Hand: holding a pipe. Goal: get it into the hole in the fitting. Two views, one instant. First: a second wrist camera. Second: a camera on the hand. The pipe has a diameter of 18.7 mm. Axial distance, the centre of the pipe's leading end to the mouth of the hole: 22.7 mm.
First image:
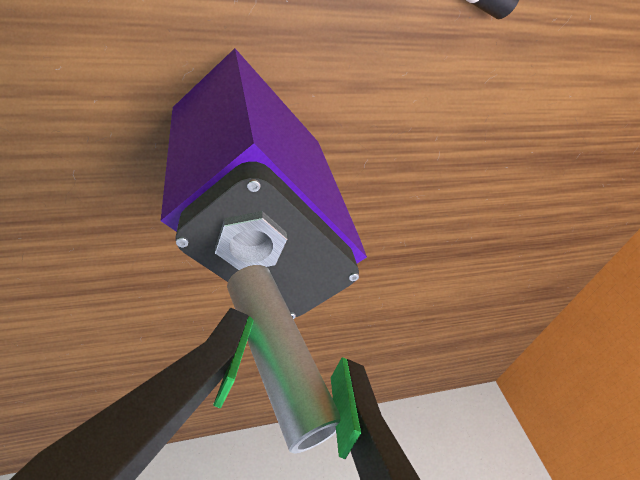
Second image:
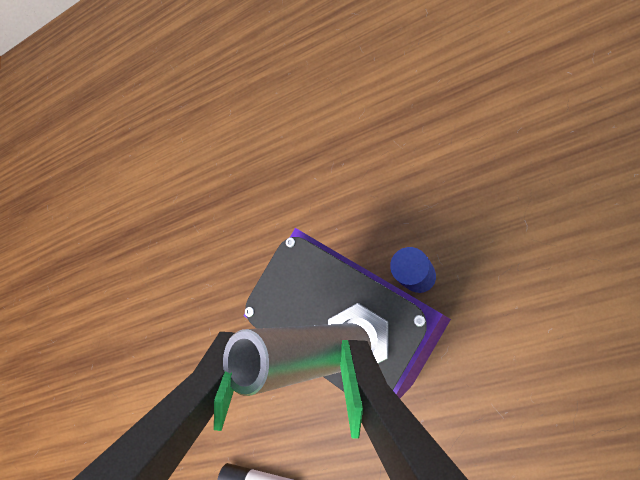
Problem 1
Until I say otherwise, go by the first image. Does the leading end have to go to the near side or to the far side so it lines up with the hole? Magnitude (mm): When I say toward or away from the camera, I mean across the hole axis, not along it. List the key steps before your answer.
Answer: Leading end at [249, 280], hole at [251, 246]
Gap along the axis ≈ 22.7 mm
Pushed straight in, it lands at [248, 244]
Its miss has a component of 2.1 px to the near side
Scale that way ≈ 1.64 px/mm
Offset = 2.1 / 1.64 = 1.3 mm
So: far side, 1.3 mm
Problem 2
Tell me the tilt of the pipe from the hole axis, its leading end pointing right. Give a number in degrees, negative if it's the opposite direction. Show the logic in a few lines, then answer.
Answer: Leading end at [249, 280]
50 mm back along its center line: [297, 392]
If it were straight, that would be at [251, 396]
The difference has a component of 47.1 px right
At about 3.12 px/mm, that's 47.1 / 3.12 = 15.1 mm
Its tail end leans asin(15.1 / 50) = 18° that way, so its leading end points left
So: -18
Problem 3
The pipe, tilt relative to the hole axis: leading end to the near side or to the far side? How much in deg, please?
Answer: near side, 6 degrees
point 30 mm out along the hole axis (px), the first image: [252, 295]
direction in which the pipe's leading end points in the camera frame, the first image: [-0.43, -0.66, 0.61]
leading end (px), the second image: [351, 345]
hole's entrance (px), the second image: [356, 338]
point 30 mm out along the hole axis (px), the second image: [344, 344]
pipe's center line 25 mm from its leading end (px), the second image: [319, 350]
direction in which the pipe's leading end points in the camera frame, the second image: [0.57, 0.17, 0.81]
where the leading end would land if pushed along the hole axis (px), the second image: [360, 340]
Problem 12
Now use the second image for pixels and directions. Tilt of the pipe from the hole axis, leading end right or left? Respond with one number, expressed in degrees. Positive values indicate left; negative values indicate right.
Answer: -19
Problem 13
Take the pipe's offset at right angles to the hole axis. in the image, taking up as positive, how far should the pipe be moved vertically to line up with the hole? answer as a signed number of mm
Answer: +0.8 mm
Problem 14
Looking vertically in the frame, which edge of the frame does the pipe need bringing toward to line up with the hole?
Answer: The top edge
